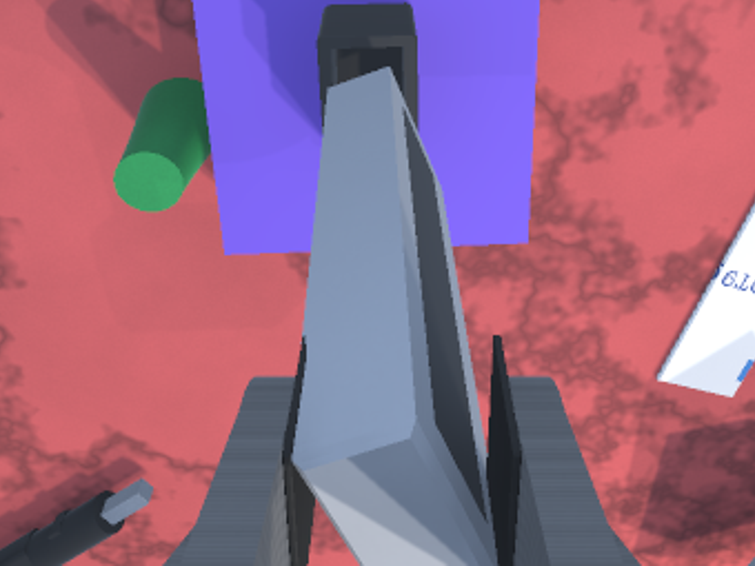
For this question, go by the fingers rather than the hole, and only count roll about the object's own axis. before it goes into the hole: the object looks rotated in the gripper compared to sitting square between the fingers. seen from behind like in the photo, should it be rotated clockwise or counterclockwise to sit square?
clockwise
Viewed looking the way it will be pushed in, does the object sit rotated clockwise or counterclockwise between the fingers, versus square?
counterclockwise
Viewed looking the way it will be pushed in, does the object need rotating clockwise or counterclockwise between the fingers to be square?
clockwise
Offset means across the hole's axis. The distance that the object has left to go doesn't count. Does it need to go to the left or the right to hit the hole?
left
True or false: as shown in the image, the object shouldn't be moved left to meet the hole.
False
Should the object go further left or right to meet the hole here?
left
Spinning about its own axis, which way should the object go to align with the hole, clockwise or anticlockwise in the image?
It should go clockwise.
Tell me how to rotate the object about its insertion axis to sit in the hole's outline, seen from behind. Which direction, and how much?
Clockwise, 20 degrees
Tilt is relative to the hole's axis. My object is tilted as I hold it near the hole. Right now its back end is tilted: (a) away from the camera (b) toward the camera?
a
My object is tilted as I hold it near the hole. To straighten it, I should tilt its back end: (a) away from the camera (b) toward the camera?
b
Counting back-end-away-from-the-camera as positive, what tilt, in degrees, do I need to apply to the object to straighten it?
-3 degrees
